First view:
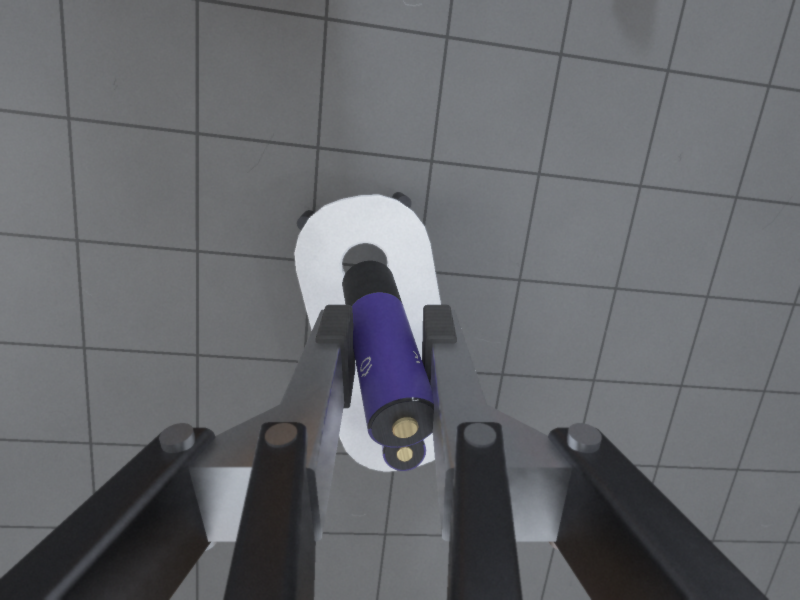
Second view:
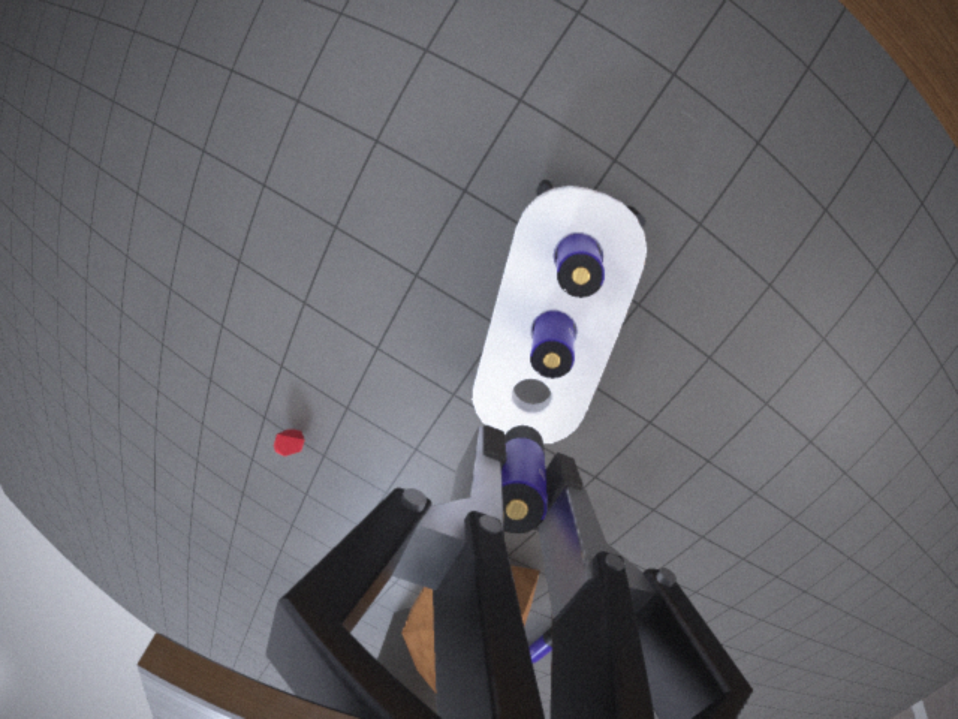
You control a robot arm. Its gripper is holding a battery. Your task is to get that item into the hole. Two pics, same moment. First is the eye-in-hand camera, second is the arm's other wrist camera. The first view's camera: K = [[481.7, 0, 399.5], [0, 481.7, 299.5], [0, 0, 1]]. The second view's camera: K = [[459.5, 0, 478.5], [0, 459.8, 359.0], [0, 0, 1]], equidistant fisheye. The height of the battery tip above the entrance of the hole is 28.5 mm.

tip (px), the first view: [368, 282]
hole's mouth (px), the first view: [365, 266]
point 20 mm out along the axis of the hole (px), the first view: [367, 281]
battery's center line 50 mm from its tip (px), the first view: [404, 425]
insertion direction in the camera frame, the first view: [-0.10, -0.28, 0.96]
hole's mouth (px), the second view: [531, 397]
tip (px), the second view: [522, 444]
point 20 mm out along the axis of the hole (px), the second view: [527, 426]
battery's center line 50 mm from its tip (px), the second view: [516, 508]
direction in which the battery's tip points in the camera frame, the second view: [0.12, -0.12, 0.99]
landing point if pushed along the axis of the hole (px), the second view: [529, 400]
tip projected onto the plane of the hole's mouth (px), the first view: [365, 261]
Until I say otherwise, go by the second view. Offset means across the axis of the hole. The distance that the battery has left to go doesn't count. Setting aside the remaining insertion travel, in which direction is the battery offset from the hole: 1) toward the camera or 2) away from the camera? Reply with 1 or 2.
2
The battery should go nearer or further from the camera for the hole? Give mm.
Nearer, 1.7 mm.
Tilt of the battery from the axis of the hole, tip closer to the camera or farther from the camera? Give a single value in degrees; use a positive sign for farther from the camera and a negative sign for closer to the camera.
20
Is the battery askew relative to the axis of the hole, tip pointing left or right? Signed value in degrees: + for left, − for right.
1
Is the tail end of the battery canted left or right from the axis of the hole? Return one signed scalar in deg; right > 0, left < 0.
1
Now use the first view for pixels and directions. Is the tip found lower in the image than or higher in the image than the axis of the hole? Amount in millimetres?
higher, 1.8 mm
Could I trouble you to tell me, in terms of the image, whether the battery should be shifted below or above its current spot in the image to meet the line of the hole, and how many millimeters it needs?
Below, 1.8 mm
